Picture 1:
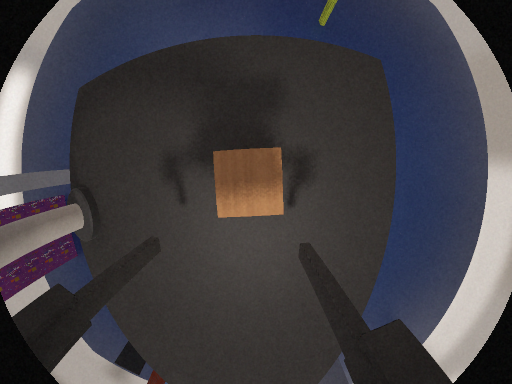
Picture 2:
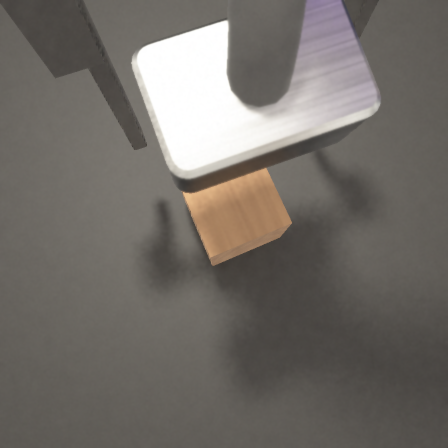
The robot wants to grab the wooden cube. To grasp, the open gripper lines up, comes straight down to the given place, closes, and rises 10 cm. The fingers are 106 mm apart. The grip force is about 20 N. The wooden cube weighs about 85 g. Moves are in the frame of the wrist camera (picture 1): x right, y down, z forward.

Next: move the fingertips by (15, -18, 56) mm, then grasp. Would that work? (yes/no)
no

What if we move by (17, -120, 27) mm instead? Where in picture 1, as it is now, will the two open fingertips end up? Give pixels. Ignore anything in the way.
(194, 108) and (306, 109)

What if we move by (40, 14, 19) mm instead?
(214, 257) and (334, 255)
